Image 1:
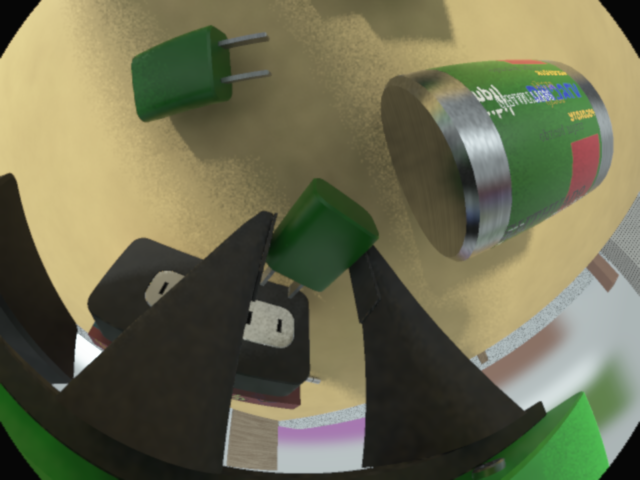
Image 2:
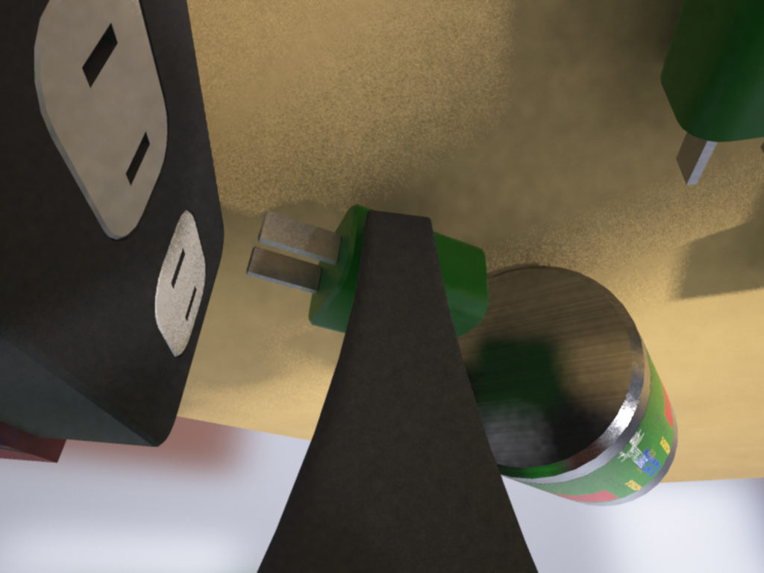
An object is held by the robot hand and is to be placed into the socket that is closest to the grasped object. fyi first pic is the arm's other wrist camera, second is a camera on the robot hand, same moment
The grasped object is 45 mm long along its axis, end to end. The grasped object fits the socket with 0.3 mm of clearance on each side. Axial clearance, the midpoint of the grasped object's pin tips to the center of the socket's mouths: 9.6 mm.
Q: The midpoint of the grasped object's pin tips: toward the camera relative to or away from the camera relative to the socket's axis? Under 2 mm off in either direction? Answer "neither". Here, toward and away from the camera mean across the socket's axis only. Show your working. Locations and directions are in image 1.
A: Image 1: tip at (276, 286), socket at (264, 321)
Image 2: tip at (254, 243), socket at (185, 287)
Let g be the gap along the axis, d the offset away from image 1's camera, and s the offset to the right in image 1
s ≈ -1.6 mm
In image 1 it looks 15.2 mm out along the axis: 0.58 g + 0.81 d + 0.01 s = 15.2
In image 2 it looks 10.9 mm out along the axis: 0.97 g + 0.16 d + 0.2 s = 10.9
Solving: g = 9.6 mm, d = 11.9 mm
So: away
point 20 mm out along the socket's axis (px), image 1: (278, 291)
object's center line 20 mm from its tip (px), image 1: (303, 256)
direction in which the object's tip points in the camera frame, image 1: [-0.59, 0.66, 0.45]
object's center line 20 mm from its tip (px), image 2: (351, 272)
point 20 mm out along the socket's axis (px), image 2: (300, 303)
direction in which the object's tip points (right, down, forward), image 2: [-0.91, -0.27, -0.32]
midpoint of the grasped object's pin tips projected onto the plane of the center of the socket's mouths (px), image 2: (203, 235)
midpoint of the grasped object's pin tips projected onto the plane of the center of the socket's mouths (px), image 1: (270, 300)
